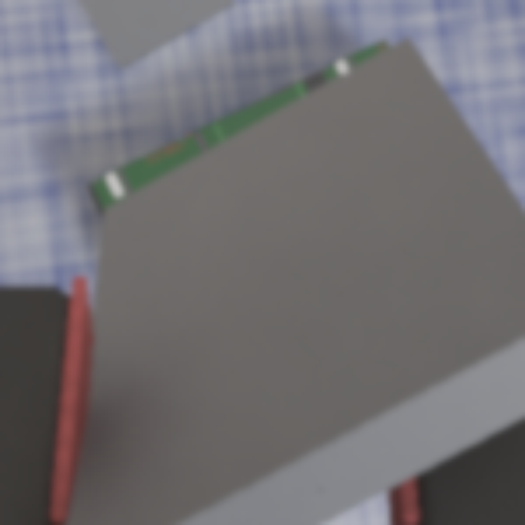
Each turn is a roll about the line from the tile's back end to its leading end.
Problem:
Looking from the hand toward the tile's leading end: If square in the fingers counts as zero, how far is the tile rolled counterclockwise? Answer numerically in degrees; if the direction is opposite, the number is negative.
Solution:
30
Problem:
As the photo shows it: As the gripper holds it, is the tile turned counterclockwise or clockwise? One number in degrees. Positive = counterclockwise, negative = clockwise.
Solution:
30
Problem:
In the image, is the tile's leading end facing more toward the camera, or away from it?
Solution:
Away
